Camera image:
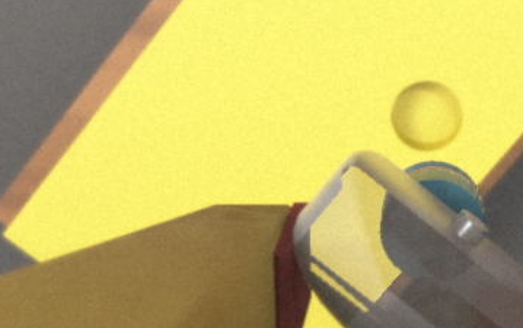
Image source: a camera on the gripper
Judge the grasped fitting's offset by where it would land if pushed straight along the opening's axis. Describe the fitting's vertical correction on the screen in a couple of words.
Move it down

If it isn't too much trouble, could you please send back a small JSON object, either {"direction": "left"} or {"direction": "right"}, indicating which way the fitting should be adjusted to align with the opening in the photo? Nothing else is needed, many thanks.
{"direction": "left"}

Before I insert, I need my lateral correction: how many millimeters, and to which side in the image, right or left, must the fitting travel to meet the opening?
0.9 mm, left

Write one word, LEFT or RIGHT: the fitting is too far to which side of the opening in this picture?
RIGHT
